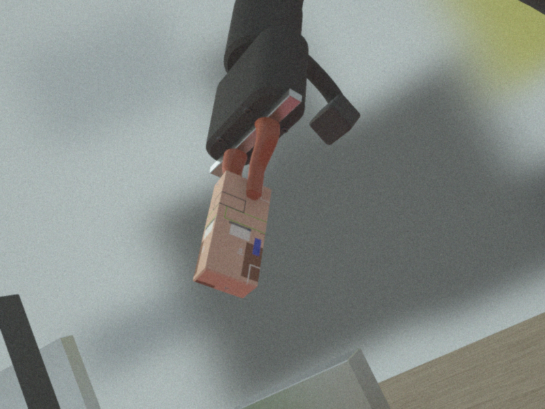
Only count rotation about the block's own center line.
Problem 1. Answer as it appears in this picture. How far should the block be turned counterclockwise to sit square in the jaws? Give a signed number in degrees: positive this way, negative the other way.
-6
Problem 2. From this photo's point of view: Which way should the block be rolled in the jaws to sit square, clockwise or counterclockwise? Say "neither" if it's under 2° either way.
Clockwise
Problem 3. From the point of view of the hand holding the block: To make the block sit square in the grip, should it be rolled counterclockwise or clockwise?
Counterclockwise
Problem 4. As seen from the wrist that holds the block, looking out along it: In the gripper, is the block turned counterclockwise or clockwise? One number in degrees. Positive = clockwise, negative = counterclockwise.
6
